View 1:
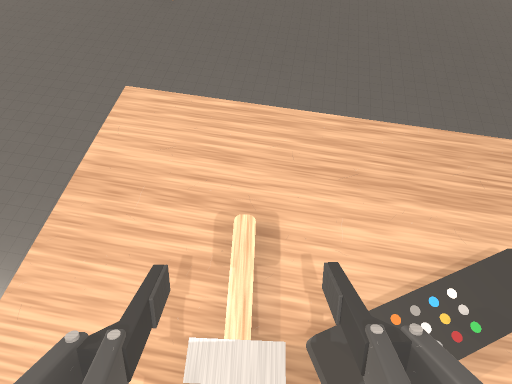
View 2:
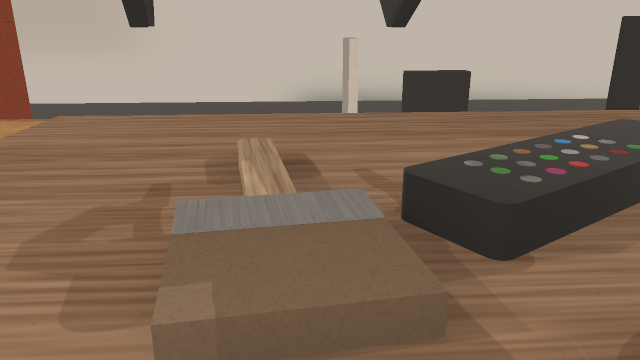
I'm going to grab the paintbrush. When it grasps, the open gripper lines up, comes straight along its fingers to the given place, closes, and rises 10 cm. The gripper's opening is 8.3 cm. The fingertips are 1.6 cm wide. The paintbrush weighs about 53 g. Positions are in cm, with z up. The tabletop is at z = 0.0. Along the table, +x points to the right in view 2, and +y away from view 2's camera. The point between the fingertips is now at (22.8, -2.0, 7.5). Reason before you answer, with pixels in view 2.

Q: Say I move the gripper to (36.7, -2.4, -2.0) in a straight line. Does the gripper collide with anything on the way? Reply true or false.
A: Path of the gripper's tip: (274, 9) to (614, 252)
Height above the table: 7.5 cm to -2.0 cm
After 8.9 cm, a finger hits the remote at (578, 156).
Answer: true
